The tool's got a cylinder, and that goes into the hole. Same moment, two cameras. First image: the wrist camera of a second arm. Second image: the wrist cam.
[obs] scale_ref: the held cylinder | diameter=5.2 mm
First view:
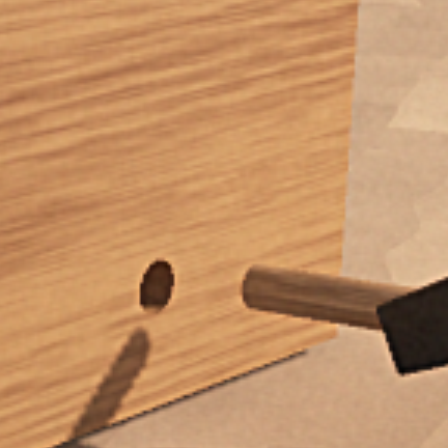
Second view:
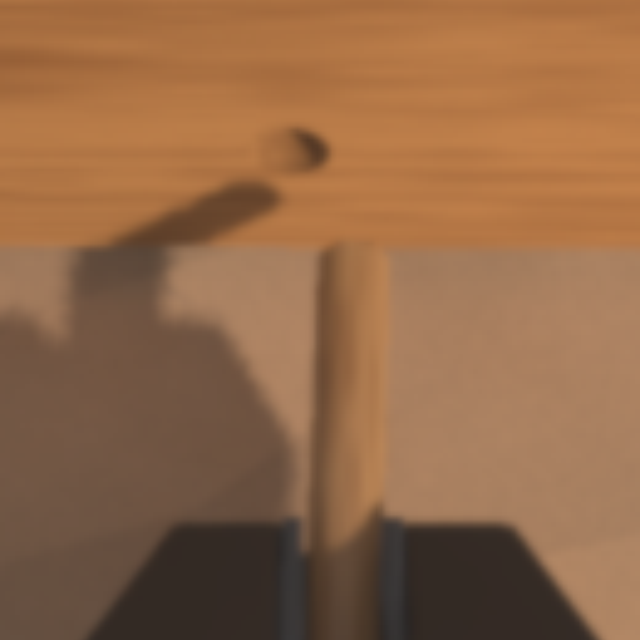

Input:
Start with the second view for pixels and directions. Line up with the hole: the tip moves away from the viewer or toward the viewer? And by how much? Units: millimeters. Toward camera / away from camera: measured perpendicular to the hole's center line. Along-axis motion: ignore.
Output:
1.3 mm away
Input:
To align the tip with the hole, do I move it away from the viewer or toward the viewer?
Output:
Away
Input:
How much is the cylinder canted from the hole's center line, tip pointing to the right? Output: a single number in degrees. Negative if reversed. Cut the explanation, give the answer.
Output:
0
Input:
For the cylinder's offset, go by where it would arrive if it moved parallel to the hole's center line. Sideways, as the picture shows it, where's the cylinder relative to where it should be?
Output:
Too far right
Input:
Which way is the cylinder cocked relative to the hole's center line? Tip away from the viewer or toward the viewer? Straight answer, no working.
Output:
Away
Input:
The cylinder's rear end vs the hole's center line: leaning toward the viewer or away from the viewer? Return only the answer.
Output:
Toward
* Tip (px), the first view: (253, 286)
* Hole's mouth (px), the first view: (156, 287)
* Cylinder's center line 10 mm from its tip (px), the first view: (329, 298)
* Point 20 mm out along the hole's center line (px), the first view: (305, 322)
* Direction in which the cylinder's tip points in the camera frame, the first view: [-0.76, -0.17, 0.62]
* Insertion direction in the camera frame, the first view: [-0.77, -0.23, 0.60]
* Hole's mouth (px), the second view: (287, 151)
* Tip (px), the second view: (353, 258)
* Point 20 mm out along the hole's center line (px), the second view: (278, 393)
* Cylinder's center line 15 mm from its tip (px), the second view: (348, 442)
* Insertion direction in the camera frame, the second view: [0.02, -0.90, 0.44]
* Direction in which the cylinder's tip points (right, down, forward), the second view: [0.03, -0.87, 0.49]
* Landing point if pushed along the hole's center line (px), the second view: (355, 144)
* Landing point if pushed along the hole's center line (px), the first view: (184, 270)
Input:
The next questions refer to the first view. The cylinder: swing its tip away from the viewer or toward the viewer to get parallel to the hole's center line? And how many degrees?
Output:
1 degree toward
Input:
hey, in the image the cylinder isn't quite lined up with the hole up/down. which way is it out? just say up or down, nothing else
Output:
up
